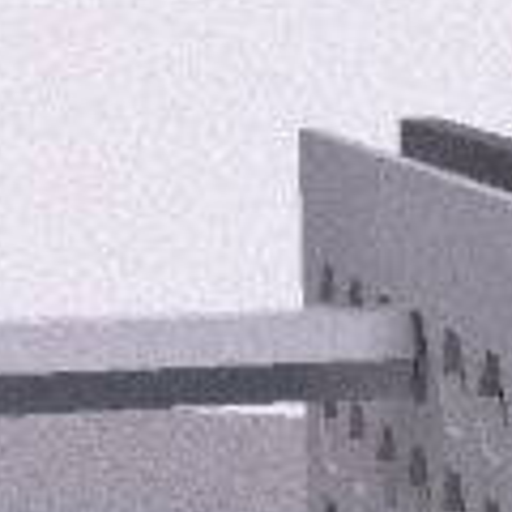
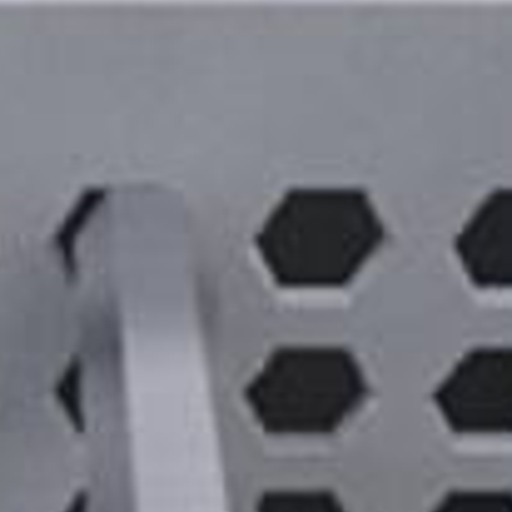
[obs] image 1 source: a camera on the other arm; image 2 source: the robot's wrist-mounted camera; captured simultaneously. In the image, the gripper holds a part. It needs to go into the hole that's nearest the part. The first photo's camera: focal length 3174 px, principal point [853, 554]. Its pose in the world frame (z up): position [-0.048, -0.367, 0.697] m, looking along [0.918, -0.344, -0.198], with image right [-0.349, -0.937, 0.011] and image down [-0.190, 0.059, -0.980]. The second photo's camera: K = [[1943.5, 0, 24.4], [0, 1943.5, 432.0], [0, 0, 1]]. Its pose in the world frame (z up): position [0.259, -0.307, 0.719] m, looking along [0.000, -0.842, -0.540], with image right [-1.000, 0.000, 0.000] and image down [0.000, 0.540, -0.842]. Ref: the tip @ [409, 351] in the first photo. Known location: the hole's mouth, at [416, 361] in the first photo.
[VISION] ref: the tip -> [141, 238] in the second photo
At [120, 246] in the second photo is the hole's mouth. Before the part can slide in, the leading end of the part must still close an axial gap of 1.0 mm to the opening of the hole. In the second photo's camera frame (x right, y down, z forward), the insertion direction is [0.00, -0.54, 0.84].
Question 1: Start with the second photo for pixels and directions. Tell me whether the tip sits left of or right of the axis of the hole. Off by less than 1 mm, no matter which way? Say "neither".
Right
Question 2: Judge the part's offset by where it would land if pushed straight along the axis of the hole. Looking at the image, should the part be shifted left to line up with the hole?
Yes
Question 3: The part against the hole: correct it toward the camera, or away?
away
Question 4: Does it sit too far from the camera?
No.
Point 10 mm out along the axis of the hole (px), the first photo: [313, 365]
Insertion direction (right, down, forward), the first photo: [0.94, -0.06, 0.34]
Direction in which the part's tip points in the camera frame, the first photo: [0.94, -0.06, 0.34]
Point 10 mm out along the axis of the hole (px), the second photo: [126, 313]
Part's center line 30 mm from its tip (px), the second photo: [167, 469]
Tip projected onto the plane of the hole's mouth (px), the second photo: [141, 231]
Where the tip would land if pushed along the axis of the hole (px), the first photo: [420, 350]
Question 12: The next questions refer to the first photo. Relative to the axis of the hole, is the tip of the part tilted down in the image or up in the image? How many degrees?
0°
